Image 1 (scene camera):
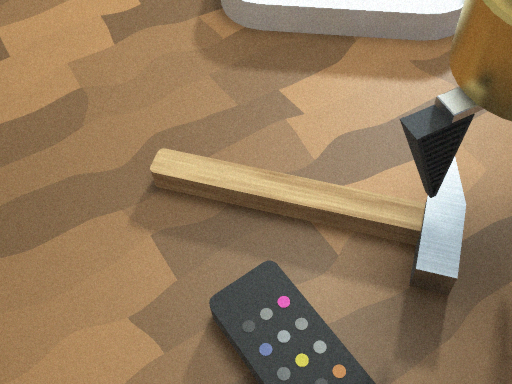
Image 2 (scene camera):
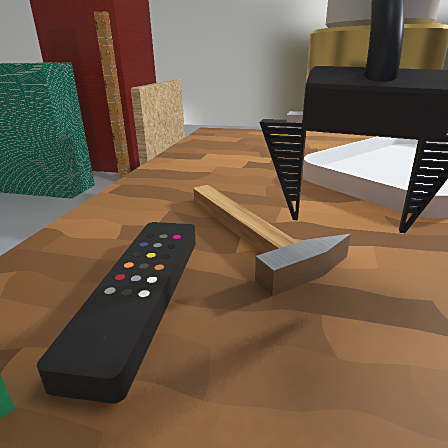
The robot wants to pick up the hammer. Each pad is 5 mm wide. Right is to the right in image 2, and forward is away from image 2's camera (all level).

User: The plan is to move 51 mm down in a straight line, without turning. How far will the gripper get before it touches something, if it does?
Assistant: About 22 mm
